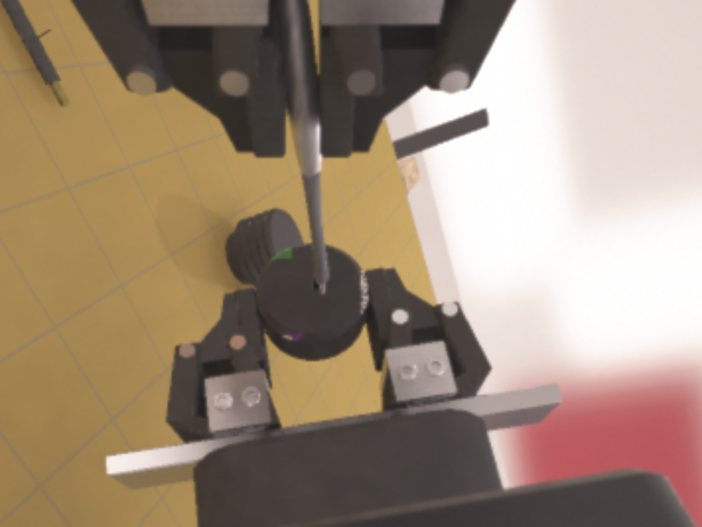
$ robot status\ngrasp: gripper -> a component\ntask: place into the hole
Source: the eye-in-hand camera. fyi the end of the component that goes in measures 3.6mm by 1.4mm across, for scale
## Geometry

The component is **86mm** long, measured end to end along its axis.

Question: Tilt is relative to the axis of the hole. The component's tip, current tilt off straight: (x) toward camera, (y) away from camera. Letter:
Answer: x

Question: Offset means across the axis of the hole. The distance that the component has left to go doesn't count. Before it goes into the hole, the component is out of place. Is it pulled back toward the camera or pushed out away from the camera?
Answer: Pulled back

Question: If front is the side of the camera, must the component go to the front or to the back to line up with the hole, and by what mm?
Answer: To the back, 2.4 mm.

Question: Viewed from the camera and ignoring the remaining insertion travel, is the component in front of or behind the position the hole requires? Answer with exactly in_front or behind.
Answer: in_front

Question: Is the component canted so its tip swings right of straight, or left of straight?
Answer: Right

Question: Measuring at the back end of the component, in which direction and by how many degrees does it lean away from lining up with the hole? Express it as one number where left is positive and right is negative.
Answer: +1.8°

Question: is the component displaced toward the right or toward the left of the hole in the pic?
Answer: toward the right

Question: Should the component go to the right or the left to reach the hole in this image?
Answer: The left

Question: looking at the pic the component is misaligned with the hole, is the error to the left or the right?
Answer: to the right
